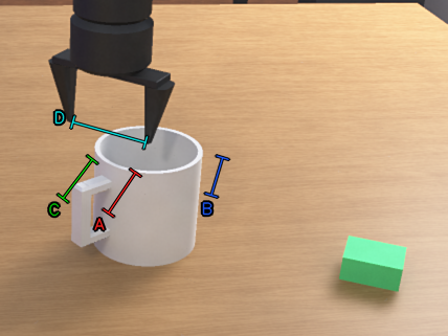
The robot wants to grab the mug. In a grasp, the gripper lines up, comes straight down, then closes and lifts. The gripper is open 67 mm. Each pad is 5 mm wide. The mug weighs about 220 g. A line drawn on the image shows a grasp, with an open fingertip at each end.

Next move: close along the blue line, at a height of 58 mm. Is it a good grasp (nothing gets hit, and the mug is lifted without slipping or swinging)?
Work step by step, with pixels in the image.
Open fingertips: (211, 195) and (222, 157)
Way in: clear.
Between the pads: nothing. They close 9 mm to the side of it.
Answer: No.
